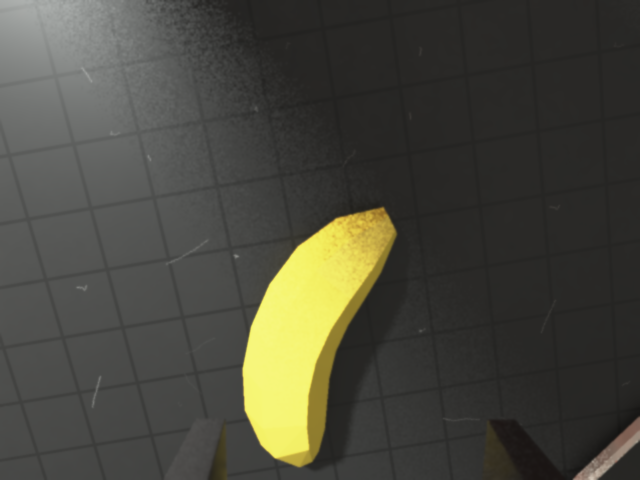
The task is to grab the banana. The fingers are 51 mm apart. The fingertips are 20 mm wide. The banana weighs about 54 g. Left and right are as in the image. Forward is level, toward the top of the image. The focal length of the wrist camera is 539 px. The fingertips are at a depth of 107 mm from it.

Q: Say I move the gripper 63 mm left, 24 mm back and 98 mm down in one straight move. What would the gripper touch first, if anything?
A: The banana

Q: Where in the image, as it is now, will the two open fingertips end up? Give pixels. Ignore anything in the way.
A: (102, 362) and (236, 363)

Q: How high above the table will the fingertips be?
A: 8 mm
